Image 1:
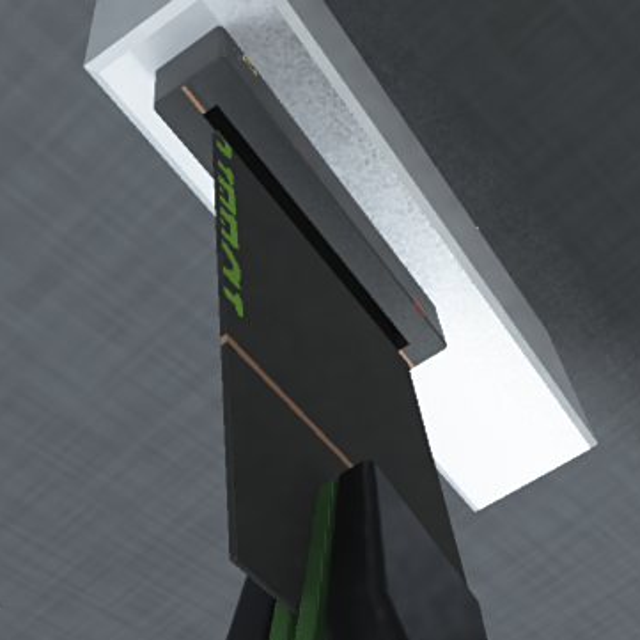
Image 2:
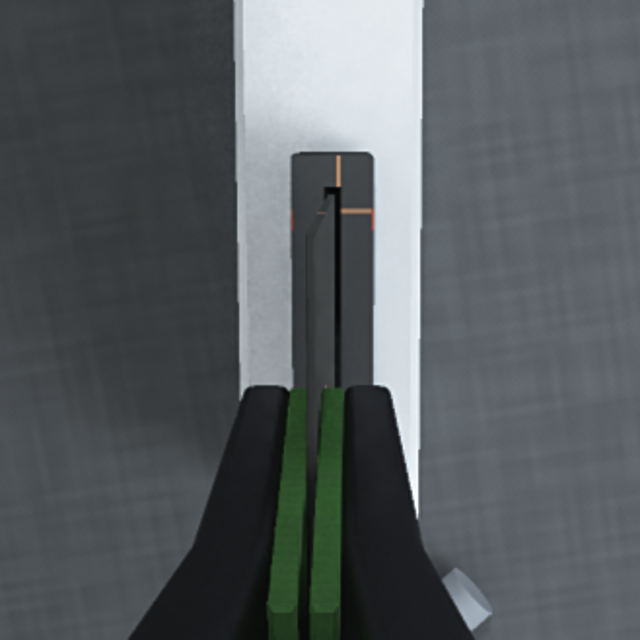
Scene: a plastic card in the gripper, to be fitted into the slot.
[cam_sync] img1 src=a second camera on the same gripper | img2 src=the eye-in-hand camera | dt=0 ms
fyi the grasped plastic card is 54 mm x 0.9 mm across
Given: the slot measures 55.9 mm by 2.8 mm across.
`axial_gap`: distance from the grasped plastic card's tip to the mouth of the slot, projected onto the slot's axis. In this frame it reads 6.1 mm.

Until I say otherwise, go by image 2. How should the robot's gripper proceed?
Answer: It's lined up and straight, so push it straight in.
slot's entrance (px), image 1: [315, 240]
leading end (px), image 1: [319, 258]
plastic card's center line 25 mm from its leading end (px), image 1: [335, 348]
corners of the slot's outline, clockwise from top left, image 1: [202, 114], [216, 104], [410, 344], [397, 352]
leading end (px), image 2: [332, 362]
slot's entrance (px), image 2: [332, 355]
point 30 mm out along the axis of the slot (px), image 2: [328, 394]
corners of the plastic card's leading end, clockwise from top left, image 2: [328, 203], [334, 203], [335, 515], [329, 515]
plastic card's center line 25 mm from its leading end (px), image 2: [328, 395]
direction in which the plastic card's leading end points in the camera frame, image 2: [0.00, -0.16, 0.99]
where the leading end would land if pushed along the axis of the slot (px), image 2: [332, 356]
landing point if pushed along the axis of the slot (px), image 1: [315, 240]
